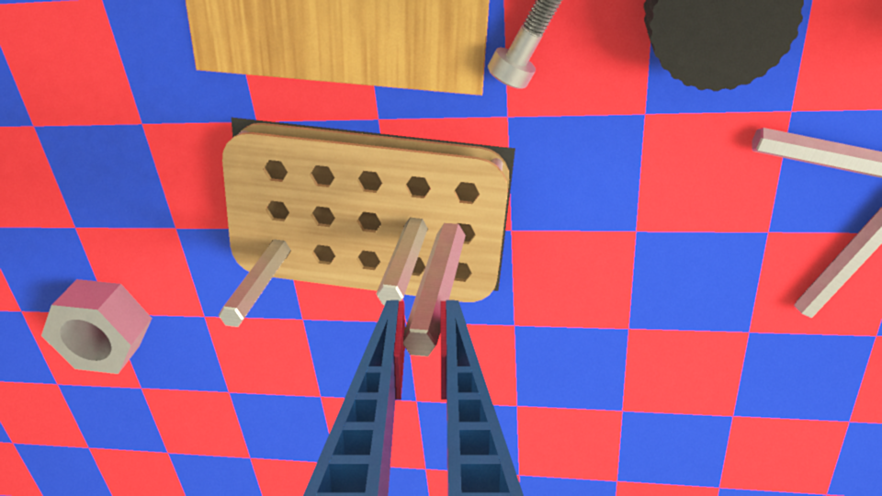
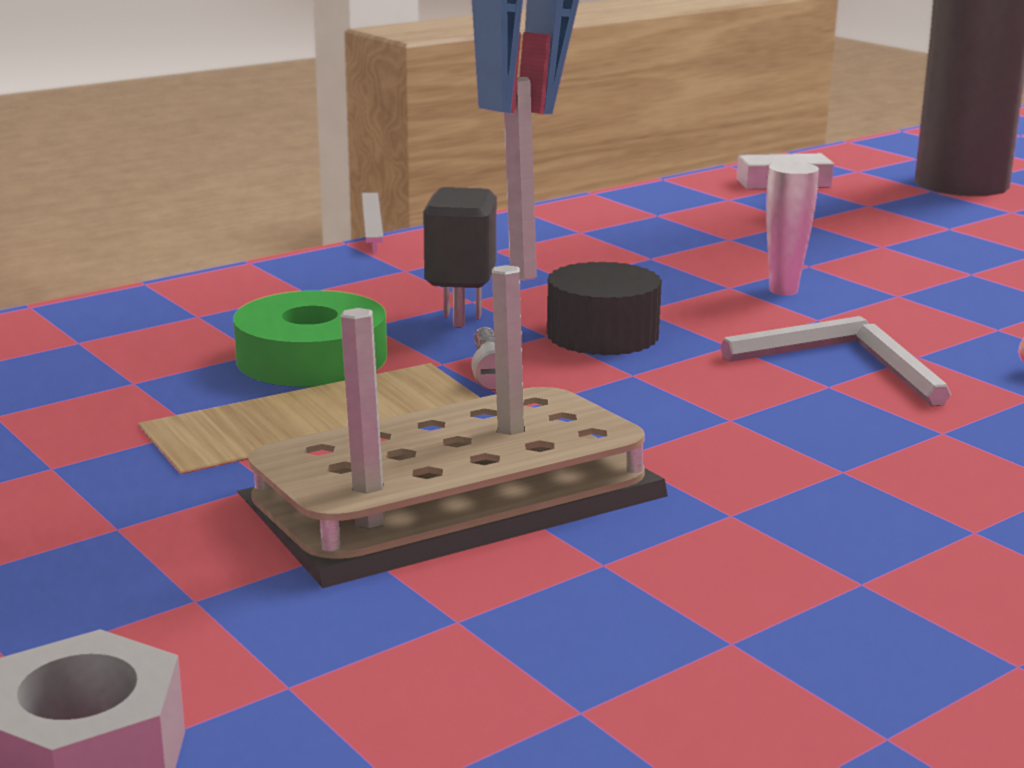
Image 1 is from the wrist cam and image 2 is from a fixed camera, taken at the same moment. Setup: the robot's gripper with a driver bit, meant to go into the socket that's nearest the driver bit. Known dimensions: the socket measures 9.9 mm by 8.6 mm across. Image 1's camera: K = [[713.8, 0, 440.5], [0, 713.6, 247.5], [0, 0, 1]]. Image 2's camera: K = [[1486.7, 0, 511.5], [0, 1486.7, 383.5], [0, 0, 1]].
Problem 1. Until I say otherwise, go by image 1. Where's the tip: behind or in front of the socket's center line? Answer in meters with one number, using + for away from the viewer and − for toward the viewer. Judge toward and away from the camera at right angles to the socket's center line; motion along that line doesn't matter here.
-0.003
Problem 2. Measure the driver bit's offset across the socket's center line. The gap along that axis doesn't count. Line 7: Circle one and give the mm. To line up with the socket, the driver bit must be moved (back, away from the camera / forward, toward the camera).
Back, away from the camera, 3 mm
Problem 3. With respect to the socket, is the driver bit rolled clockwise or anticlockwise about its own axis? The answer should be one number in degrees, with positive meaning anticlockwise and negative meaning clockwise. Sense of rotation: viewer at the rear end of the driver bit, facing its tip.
3.6
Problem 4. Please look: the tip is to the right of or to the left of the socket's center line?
left
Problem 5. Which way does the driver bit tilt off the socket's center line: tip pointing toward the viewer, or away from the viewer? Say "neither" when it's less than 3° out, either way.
neither
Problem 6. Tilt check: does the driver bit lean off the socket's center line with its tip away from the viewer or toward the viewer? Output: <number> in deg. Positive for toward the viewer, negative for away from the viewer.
-0.5
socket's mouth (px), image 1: (466, 193)
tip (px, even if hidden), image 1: (451, 233)
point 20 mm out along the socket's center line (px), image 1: (460, 216)
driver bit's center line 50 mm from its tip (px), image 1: (425, 319)
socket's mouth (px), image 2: (534, 402)
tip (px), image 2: (523, 277)
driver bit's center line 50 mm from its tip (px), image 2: (517, 115)
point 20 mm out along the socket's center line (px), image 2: (532, 342)
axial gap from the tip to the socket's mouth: 0.040 m
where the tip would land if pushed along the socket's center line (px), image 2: (527, 399)
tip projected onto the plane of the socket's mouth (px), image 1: (465, 184)
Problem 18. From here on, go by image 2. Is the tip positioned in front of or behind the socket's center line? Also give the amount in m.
behind, 0.003 m
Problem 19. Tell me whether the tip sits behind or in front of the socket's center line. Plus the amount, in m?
behind, 0.003 m
